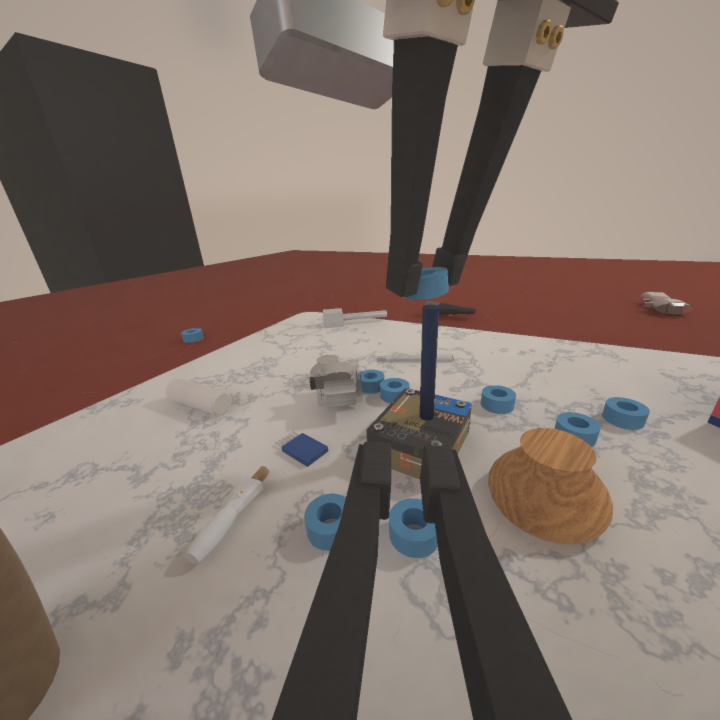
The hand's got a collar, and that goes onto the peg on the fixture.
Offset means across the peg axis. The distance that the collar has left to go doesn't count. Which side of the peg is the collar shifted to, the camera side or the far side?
The far side, 3 mm.
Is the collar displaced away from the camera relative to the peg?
Yes
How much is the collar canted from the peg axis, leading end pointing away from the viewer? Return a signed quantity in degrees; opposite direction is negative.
1.8
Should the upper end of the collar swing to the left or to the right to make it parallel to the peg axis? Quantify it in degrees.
7.4° right
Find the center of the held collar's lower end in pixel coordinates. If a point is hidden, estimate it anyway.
(426, 293)
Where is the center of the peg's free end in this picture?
(430, 306)
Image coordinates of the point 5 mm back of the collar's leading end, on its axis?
(424, 283)
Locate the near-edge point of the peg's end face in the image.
(430, 309)
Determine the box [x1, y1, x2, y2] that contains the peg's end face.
[422, 304, 439, 309]
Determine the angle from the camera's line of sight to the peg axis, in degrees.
74.4
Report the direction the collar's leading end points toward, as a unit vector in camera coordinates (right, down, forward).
[0.19, 0.89, 0.42]
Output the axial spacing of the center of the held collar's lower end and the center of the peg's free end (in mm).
6
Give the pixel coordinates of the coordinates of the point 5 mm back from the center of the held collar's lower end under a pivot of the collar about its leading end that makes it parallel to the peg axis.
(426, 282)
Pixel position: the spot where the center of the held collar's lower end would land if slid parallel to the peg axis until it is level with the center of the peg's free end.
(425, 305)
